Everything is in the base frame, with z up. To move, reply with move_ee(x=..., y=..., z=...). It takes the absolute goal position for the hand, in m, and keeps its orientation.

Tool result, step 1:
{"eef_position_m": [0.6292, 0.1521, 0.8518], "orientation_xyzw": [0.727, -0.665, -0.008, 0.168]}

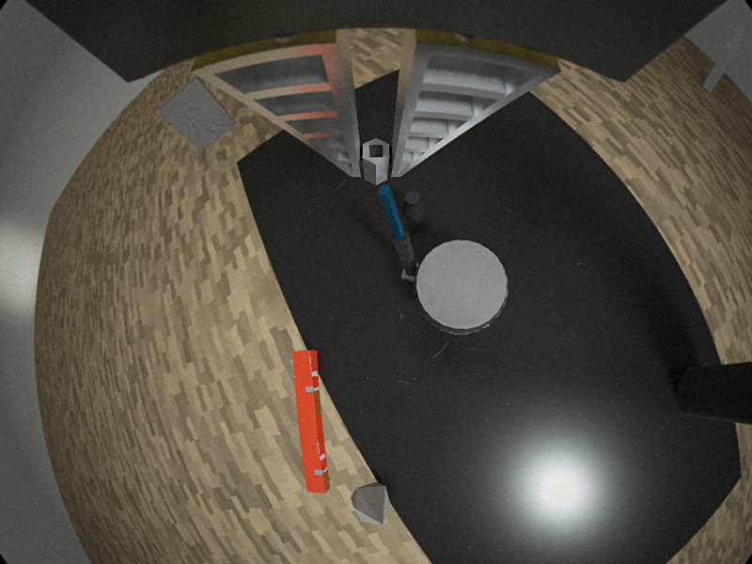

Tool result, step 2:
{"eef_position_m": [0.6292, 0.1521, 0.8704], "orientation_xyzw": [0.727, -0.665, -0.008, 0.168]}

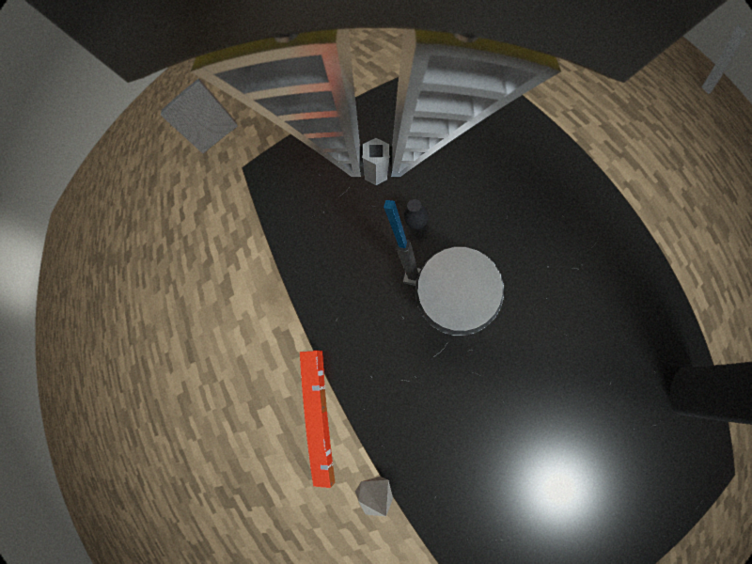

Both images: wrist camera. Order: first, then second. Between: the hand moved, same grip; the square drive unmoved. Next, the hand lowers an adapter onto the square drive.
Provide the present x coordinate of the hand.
0.6292 m

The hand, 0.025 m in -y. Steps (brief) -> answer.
Now at [0.6292, 0.1521, 0.8704]
Move by [0.0000, -0.0250, 0.0000]
x: 0.6292 + 0.0000 = 0.6292
y: 0.1521 - 0.0250 = 0.1271
z: 0.8704 + 0.0000 = 0.8704
Final answer: move_ee(x=0.6292, y=0.1271, z=0.8704)

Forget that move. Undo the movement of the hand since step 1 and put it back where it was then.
move_ee(x=0.6292, y=0.1521, z=0.8518)

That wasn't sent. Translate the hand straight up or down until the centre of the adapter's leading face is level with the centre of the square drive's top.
move_ee(x=0.6292, y=0.1521, z=0.8351)
